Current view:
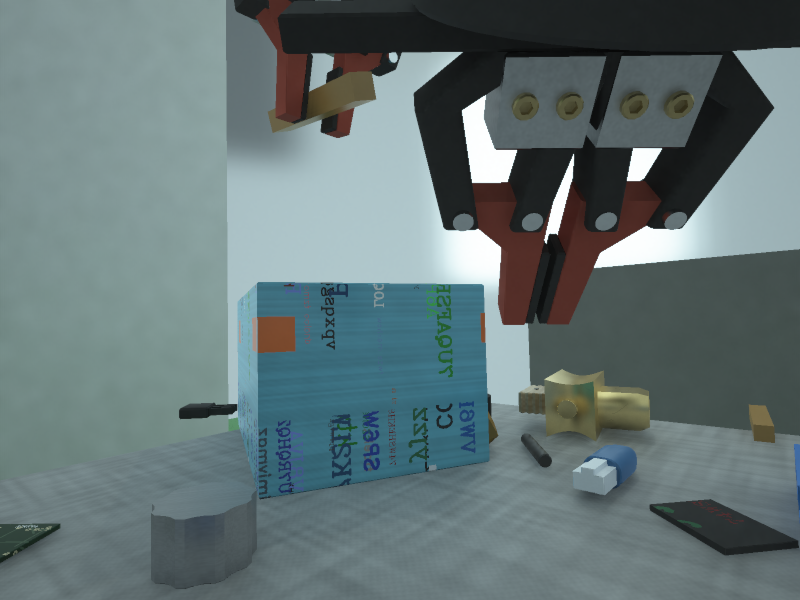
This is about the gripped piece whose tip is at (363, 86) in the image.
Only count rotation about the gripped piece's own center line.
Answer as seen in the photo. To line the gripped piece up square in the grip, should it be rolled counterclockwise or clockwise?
Clockwise

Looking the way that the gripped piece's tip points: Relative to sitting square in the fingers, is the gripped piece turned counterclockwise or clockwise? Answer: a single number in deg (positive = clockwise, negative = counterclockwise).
22

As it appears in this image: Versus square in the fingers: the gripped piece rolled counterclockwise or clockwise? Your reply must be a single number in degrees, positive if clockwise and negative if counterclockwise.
-22

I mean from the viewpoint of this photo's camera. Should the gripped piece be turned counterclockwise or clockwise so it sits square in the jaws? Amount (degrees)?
22° clockwise
